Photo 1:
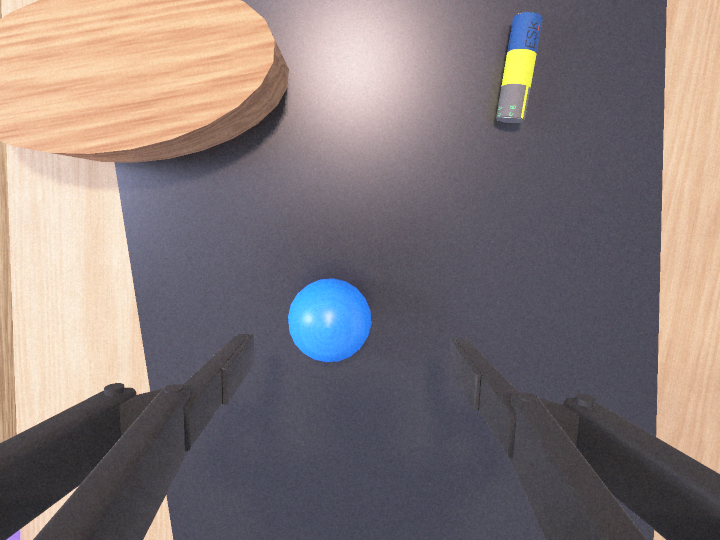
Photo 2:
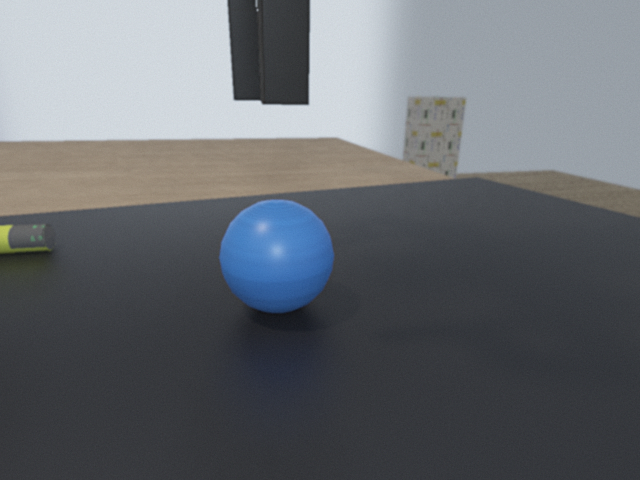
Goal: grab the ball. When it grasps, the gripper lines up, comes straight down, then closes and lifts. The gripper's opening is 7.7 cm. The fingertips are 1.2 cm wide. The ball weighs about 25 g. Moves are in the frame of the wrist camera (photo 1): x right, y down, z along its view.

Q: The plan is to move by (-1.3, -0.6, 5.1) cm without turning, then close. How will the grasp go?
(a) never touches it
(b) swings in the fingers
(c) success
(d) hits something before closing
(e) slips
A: c

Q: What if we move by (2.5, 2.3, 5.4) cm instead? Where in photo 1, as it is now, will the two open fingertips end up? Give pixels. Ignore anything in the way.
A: (328, 374) and (476, 377)

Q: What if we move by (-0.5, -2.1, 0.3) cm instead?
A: (244, 296) and (437, 301)

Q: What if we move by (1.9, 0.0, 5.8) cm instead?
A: (317, 328) and (462, 332)
